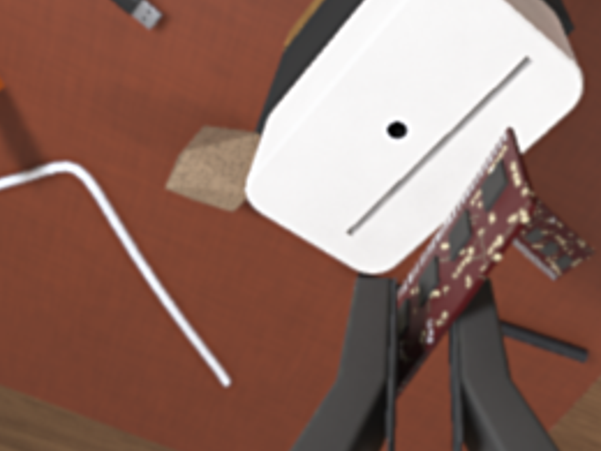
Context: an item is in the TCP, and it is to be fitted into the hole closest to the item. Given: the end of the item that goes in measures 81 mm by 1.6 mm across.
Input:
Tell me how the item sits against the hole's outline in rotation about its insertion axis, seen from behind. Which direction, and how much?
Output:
Counterclockwise, 12 degrees
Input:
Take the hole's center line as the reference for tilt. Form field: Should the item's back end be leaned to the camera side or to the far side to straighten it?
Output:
The back end should be leaned 7° to the far side.
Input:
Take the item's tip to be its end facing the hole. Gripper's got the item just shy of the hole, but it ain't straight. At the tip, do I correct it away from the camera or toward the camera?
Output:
Toward
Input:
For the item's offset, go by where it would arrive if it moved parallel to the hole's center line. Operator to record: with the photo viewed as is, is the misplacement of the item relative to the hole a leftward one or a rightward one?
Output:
Leftward
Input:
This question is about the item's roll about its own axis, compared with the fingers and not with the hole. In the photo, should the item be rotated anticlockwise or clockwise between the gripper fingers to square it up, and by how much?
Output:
It should be rotated 28° anticlockwise between the fingers.
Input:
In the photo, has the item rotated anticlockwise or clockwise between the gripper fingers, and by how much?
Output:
It has rotated 28° clockwise between the fingers.
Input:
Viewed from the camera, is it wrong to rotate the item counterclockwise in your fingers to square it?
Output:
No
